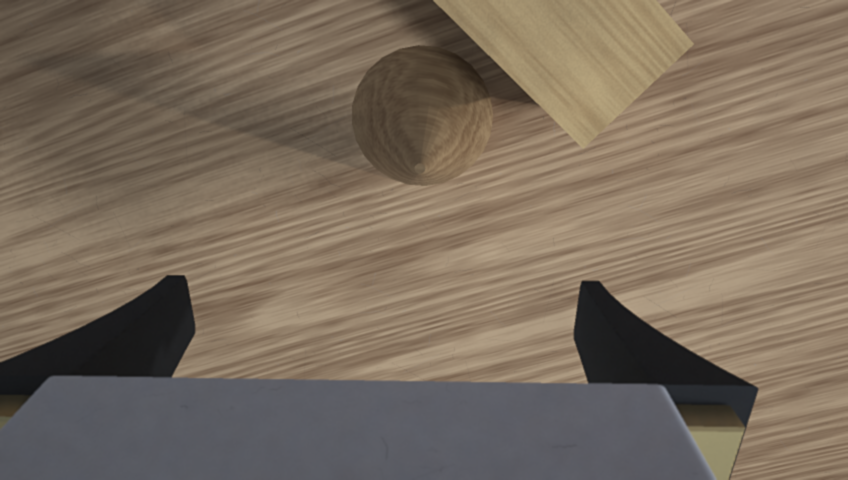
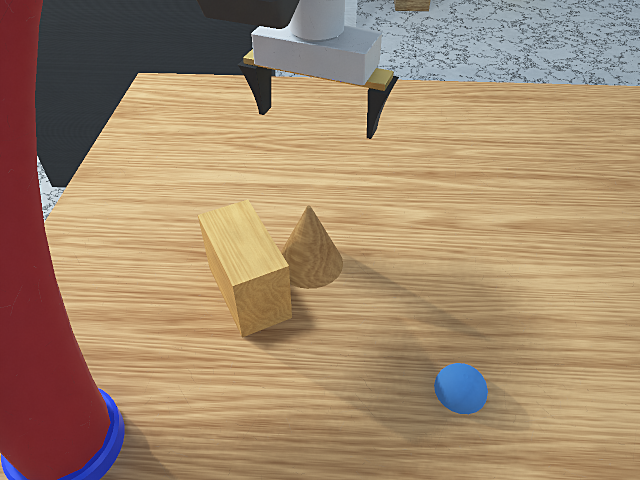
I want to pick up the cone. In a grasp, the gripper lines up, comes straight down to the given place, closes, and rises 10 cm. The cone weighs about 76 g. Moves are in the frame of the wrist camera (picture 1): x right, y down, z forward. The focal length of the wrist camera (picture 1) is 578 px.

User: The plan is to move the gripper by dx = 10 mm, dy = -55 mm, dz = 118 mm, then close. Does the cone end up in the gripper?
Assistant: Yes.

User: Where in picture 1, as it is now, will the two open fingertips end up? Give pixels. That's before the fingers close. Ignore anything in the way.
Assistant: (318, 153) and (529, 156)

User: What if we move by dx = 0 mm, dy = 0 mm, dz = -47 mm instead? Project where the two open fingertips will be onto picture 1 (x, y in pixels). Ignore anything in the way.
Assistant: (77, 334) and (651, 342)
